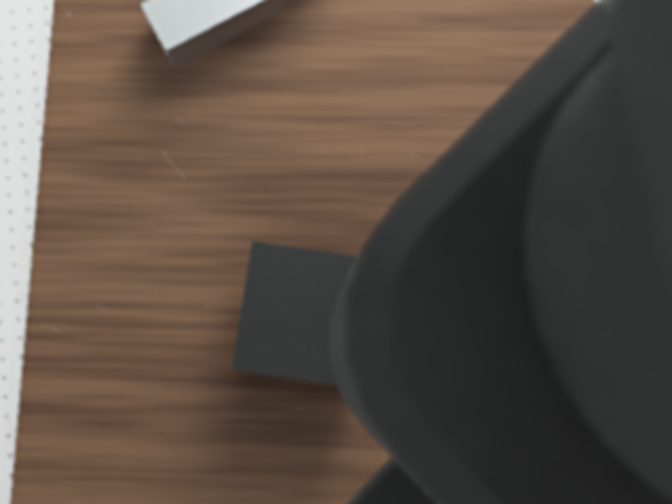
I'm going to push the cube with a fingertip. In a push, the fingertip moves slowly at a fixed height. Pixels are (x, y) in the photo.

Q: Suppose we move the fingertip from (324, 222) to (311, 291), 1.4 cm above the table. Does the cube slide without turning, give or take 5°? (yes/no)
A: yes
